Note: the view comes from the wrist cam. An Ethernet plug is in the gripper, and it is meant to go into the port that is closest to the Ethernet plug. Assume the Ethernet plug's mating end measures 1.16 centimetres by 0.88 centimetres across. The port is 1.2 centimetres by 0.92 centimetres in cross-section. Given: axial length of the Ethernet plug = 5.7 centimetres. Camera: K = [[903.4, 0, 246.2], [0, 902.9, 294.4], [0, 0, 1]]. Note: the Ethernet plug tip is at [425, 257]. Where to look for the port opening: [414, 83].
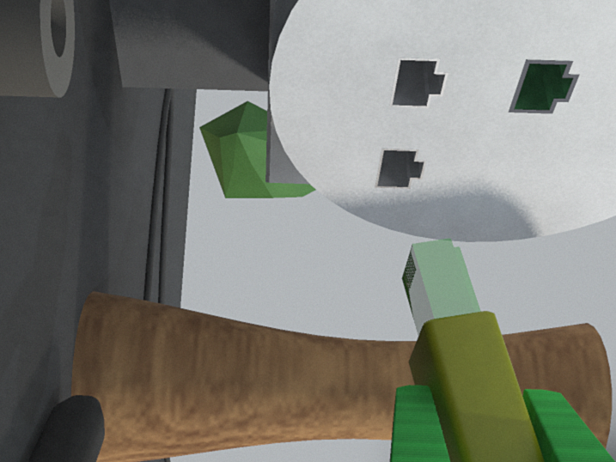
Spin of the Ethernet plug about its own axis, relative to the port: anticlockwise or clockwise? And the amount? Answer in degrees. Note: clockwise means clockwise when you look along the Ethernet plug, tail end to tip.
0 degrees

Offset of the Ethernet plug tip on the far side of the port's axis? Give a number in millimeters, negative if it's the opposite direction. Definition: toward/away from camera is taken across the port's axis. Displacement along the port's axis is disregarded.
-1
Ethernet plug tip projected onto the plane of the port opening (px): [411, 81]
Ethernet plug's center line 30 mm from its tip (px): [475, 422]
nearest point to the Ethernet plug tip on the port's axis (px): [428, 259]
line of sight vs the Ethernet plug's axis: 63 degrees

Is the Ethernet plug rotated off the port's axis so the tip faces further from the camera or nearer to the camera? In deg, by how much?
nearer, 8 degrees
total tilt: 13 degrees
